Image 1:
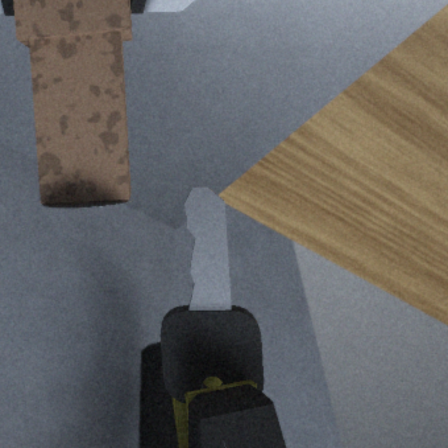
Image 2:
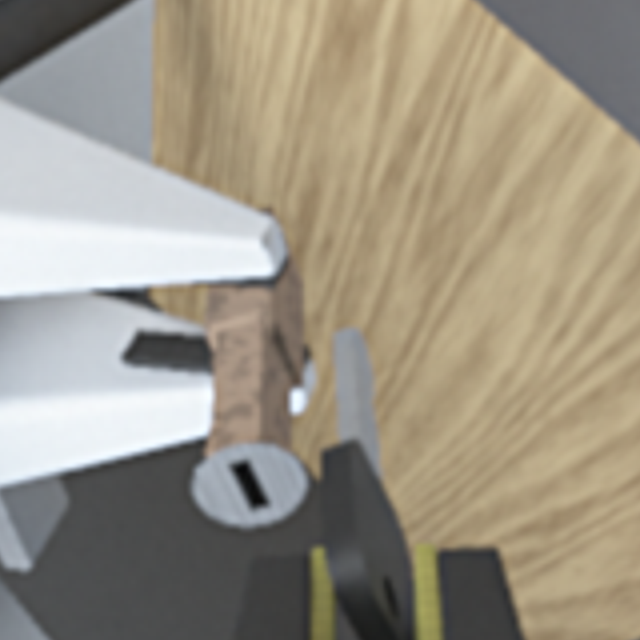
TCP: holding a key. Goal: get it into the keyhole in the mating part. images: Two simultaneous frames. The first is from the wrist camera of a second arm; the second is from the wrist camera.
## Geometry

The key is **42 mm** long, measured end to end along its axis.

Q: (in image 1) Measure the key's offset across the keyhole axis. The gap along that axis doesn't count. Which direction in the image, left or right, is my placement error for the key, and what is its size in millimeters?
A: Right, 18.8 mm

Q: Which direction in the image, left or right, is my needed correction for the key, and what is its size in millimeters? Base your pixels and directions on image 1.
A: Left, 18.8 mm

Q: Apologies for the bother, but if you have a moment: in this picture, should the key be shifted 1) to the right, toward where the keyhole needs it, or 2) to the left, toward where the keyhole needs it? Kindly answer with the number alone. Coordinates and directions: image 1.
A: 2

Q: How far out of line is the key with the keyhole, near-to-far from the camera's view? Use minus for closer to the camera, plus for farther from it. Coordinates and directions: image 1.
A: +19.8 mm
